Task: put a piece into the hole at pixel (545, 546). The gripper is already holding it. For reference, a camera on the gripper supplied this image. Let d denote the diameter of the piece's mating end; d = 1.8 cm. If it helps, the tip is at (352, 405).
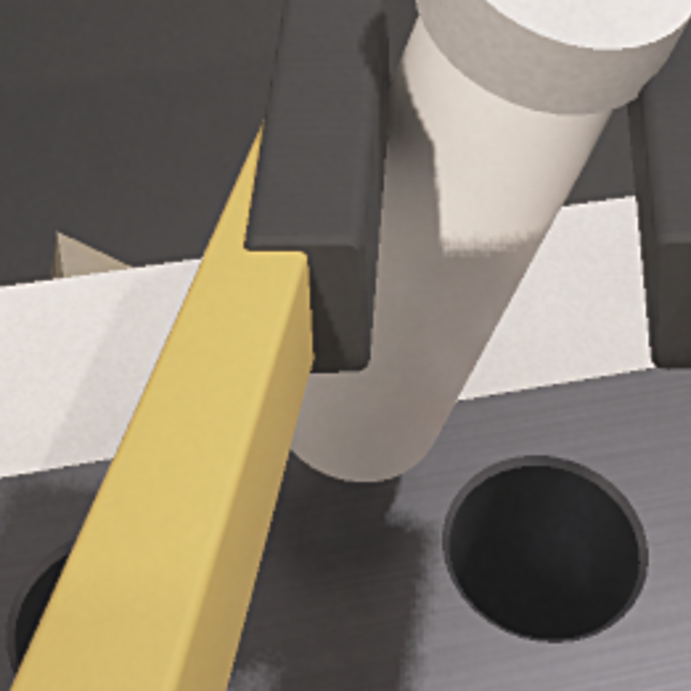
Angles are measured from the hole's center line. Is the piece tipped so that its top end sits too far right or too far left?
right
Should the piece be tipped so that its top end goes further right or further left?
left
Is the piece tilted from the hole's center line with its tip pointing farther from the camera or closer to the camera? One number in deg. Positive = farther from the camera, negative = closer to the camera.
1
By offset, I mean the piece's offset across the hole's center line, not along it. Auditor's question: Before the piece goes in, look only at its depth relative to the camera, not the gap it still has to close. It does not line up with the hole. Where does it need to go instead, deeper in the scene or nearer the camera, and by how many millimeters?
Nearer the camera, 4.4 mm
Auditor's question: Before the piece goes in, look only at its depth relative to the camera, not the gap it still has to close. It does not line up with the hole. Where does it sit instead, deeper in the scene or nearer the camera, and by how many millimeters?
Deeper in the scene, 4.4 mm
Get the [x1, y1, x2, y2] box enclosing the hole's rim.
[450, 461, 640, 635]
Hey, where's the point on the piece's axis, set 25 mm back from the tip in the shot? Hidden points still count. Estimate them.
(416, 270)
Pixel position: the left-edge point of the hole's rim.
(451, 524)
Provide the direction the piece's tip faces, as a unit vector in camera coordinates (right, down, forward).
[-0.29, 0.66, 0.70]
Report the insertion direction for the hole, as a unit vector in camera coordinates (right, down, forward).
[-0.14, 0.72, 0.68]
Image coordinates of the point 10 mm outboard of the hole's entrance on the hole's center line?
(560, 493)
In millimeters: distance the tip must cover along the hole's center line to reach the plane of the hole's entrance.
10.2 mm
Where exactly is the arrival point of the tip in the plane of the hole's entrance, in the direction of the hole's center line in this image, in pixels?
(343, 460)
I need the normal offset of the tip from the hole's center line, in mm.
22.7
